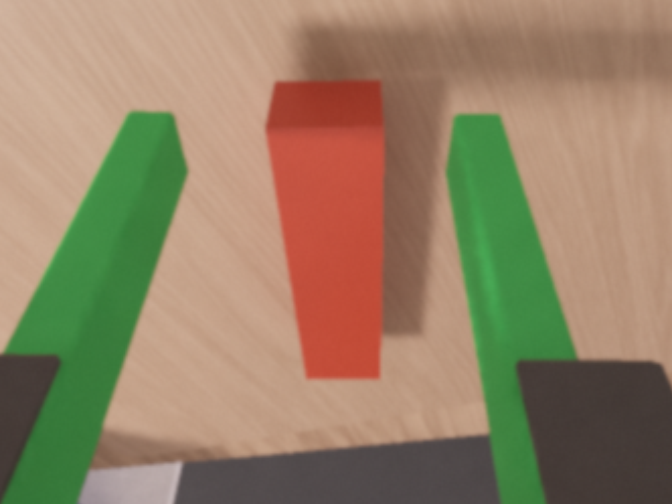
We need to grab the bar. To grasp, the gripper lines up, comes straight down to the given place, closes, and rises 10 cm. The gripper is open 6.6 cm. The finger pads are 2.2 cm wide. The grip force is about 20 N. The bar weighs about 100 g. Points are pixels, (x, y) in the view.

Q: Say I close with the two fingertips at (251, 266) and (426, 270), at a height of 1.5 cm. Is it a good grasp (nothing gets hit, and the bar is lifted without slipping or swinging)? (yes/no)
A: yes
